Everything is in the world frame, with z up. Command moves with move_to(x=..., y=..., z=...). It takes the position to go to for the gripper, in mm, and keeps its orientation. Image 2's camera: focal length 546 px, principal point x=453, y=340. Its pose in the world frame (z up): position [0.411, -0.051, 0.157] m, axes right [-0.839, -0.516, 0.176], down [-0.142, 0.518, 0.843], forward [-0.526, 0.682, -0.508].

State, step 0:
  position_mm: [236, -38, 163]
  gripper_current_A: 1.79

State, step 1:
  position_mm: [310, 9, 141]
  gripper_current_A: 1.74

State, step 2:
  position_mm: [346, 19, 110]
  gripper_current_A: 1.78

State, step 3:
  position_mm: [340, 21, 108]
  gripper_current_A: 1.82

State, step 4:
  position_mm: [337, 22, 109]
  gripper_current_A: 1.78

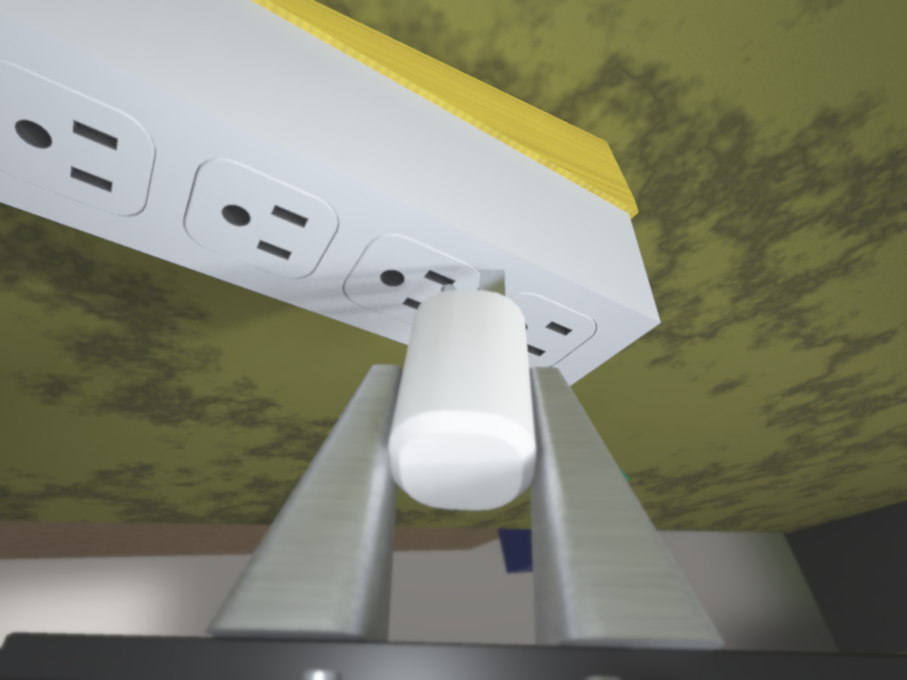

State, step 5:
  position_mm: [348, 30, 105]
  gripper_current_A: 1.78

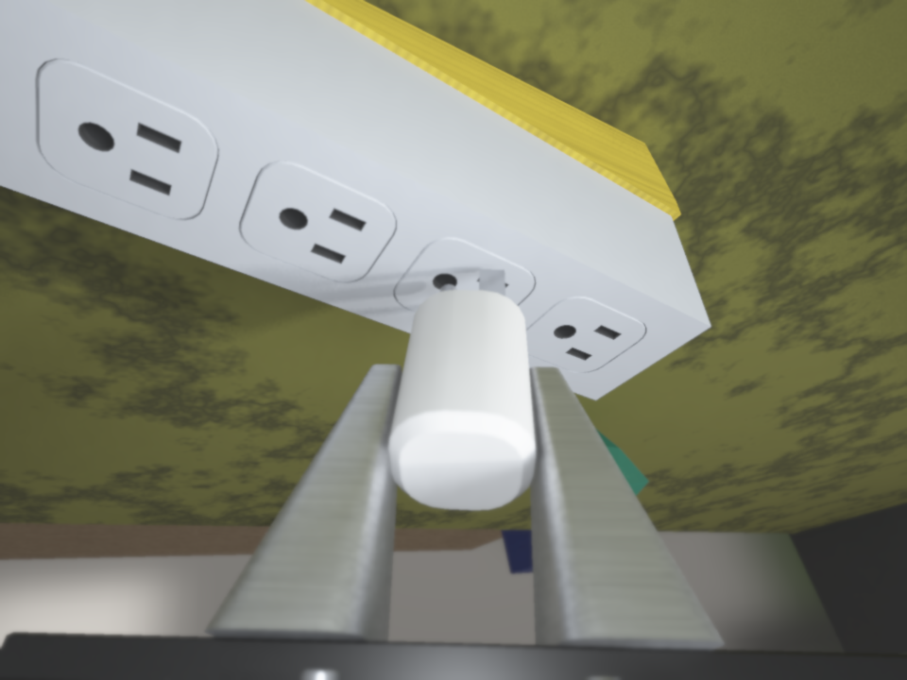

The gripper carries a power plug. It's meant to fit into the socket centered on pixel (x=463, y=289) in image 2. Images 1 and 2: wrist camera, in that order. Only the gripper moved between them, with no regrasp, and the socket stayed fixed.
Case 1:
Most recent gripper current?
1.78 A

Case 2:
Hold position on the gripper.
move_to(x=348, y=30, z=105)

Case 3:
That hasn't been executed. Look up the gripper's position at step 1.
[310, 9, 141]
